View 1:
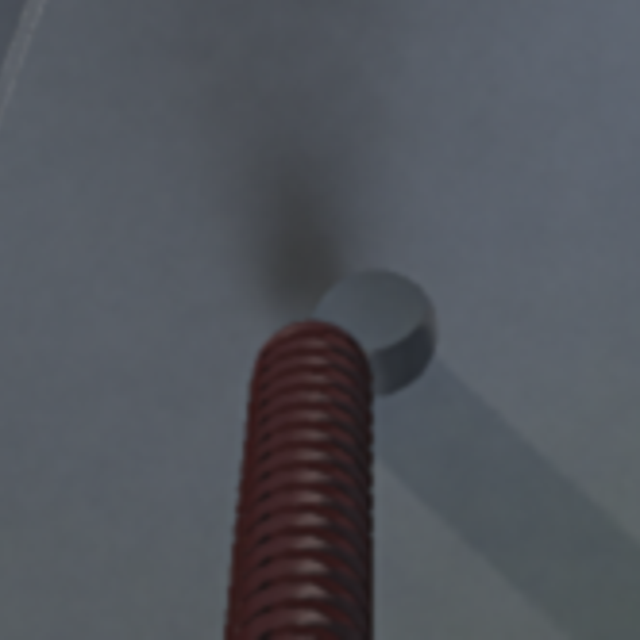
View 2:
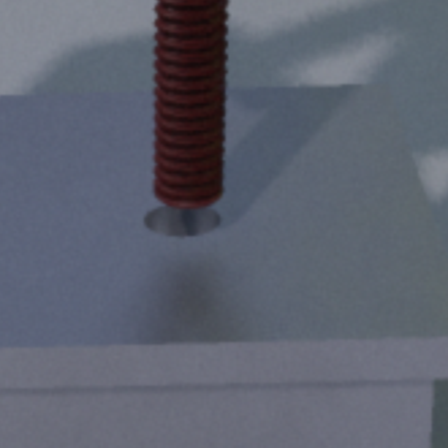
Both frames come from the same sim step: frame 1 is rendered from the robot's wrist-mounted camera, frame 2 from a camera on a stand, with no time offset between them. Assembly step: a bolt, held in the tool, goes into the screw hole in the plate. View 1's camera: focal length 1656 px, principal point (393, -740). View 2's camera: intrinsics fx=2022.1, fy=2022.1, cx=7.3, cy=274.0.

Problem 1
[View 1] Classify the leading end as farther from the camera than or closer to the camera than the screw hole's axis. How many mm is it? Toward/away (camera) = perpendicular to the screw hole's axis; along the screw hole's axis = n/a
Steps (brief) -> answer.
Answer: View 1: leading end at (311, 376), screw hole at (373, 333)
View 2: leading end at (188, 193), screw hole at (182, 219)
Let g be the gap along the axis, d the offset away from view 1's camera, and s the offset to the right in view 1
s ≈ -4.3 mm
In view 1 it looks 1.8 mm out along the axis: 0.56 g + 0.83 d + 0.02 s = 1.8
In view 2 it looks 2.9 mm out along the axis: 0.9 g + 0.19 d + 0.39 s = 2.9
Solving: g = 5.4 mm, d = -1.4 mm
Answer: closer, 1.4 mm

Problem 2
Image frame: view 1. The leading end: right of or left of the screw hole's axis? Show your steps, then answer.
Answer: Leading end at (311, 376), screw hole at (373, 333)
Gap along the axis ≈ 5.3 mm
Pushed straight in, it lands at (309, 322)
Its miss has a component of 63.5 px left
Scale that way ≈ 14.85 px/mm
Offset = 63.5 / 14.85 = 4.3 mm
Answer: left

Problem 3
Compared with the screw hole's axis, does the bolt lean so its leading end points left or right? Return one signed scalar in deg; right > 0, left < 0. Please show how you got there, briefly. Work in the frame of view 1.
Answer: Leading end at (311, 376)
10 mm back along its center line: (305, 494)
If it were straight, that would be at (316, 494)
The difference has a component of 10.8 px left
At about 17.27 px/mm, that's 10.8 / 17.27 = 0.6 mm
Its rear end leans asin(0.6 / 10) = 3° that way, so its leading end points right
Answer: 3
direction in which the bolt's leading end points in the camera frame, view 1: [-0.01, -0.01, 1.00]
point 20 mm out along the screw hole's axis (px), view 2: (180, 55)
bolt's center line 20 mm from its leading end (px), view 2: (191, 27)
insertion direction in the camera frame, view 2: [0.05, 0.89, 0.46]
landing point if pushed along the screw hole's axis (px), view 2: (188, 236)

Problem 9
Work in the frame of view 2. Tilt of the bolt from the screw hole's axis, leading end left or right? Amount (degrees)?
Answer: left, 1°

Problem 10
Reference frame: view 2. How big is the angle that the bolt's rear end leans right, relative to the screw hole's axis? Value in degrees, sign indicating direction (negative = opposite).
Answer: 1

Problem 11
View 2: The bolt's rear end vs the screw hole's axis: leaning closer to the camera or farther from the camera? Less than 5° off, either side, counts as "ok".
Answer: ok

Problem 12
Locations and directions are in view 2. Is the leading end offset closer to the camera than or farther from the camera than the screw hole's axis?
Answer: closer
